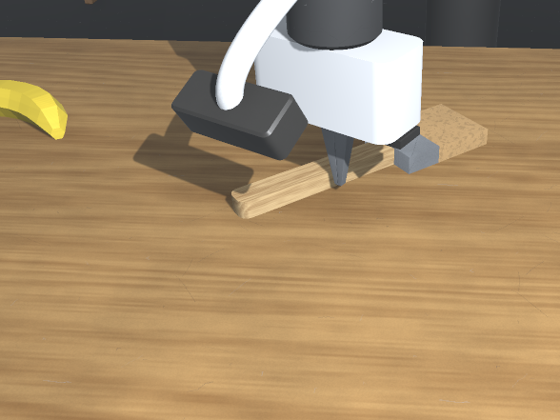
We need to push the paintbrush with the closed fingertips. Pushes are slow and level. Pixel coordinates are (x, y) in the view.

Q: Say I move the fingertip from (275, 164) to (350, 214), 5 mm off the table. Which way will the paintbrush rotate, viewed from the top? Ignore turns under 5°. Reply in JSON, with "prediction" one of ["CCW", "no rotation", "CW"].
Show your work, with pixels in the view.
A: In the view, it goes mostly right.
The center of mass is at (385, 151).
The push's line passes below the center of mass.
Pushing right, below the center of mass, turns it counterclockwise.
Answer: {"prediction": "CCW"}
